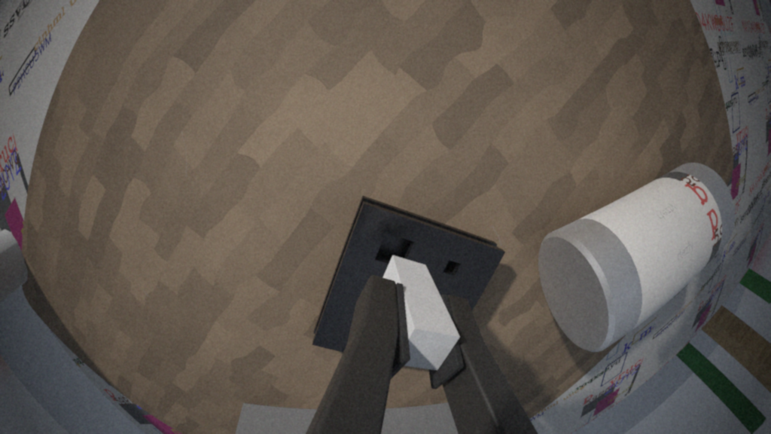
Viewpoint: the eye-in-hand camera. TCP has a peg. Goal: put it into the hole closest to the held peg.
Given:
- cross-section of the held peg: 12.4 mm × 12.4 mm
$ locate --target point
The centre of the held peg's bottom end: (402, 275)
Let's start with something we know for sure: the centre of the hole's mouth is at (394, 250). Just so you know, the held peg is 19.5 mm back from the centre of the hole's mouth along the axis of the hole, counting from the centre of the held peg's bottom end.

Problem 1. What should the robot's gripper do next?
It's lined up and straight, so slide it straight in.
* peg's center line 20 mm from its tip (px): (413, 309)
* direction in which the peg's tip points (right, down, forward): [-0.11, -0.33, 0.94]
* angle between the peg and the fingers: 14.1°
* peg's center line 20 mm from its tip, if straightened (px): (413, 309)
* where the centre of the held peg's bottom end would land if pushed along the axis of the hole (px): (394, 250)
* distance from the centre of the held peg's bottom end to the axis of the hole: 0.0 mm
